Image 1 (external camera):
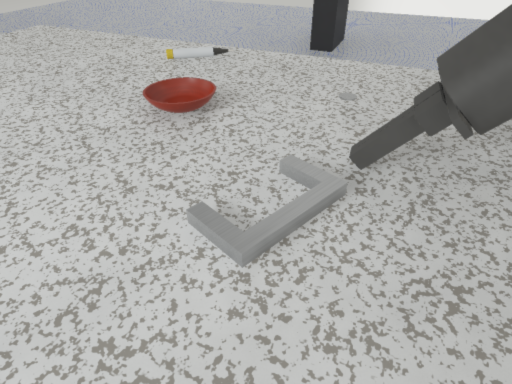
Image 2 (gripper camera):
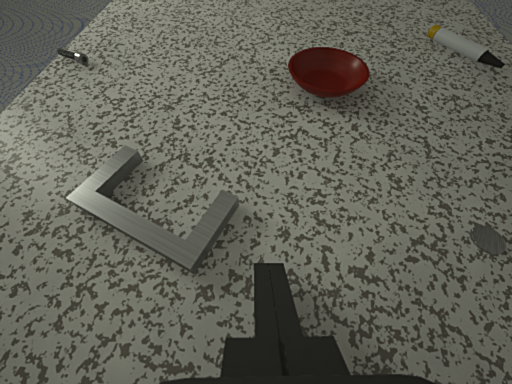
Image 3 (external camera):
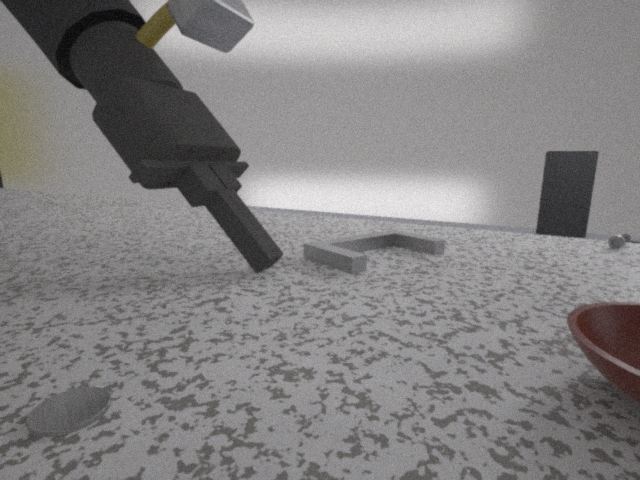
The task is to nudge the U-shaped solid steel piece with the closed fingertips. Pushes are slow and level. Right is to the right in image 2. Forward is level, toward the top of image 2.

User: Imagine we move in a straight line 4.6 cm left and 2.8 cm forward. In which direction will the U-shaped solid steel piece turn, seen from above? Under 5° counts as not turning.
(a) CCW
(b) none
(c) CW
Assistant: b

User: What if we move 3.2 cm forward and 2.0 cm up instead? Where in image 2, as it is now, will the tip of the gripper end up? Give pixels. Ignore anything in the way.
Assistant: [268, 216]

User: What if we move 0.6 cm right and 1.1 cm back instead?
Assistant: [279, 292]

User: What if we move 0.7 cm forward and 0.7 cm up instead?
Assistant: [268, 259]
